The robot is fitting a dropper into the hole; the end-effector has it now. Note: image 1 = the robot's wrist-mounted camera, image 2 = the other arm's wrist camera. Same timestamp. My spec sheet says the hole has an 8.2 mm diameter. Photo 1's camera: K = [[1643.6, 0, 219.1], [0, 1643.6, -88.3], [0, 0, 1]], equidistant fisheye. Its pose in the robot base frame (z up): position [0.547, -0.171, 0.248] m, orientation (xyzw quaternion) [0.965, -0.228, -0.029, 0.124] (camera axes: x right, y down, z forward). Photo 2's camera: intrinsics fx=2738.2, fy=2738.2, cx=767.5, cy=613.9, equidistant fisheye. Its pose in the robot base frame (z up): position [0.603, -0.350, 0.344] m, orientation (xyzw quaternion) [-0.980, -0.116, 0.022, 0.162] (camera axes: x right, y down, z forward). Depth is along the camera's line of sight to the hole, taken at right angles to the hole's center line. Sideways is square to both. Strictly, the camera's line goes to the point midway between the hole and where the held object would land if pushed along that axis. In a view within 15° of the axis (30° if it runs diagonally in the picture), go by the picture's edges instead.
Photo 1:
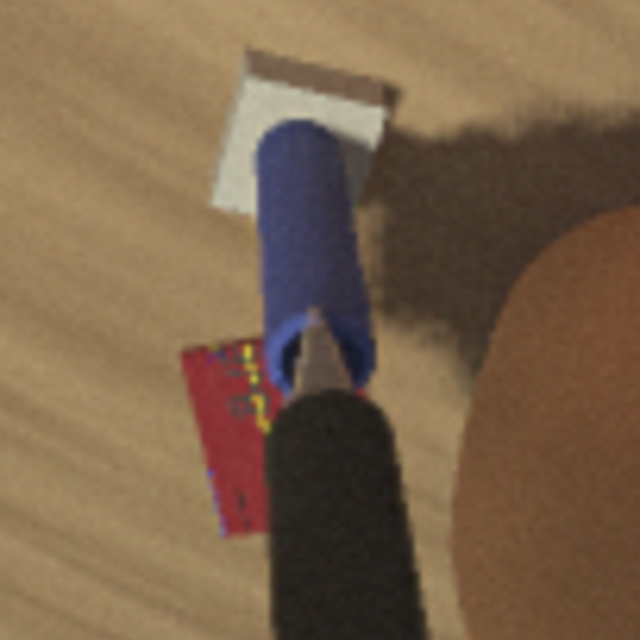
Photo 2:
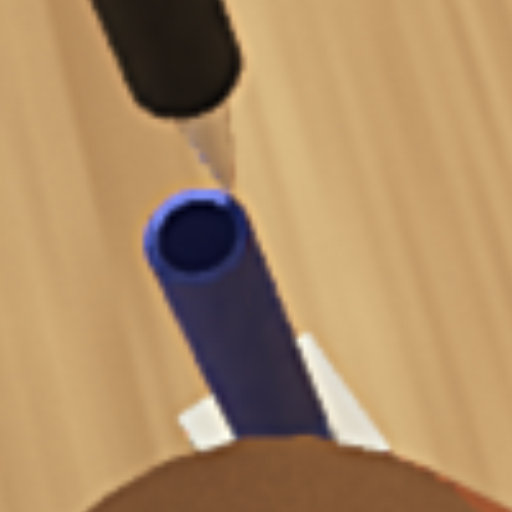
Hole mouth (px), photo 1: (321, 360)
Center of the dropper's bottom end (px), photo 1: (314, 315)
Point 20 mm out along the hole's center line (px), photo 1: (334, 476)
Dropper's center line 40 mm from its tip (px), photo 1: (343, 573)
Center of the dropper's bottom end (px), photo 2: (229, 184)
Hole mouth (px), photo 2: (197, 235)
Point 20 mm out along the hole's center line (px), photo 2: (154, 136)
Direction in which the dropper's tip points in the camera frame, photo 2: [0.01, 0.32, 0.95]
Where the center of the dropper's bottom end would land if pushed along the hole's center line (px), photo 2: (231, 189)
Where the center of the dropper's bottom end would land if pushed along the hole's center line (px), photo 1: (314, 309)
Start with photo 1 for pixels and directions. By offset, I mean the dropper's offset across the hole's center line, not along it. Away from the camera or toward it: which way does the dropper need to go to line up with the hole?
away
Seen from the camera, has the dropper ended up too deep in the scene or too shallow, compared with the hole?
Too shallow
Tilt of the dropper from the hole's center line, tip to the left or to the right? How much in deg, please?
0°
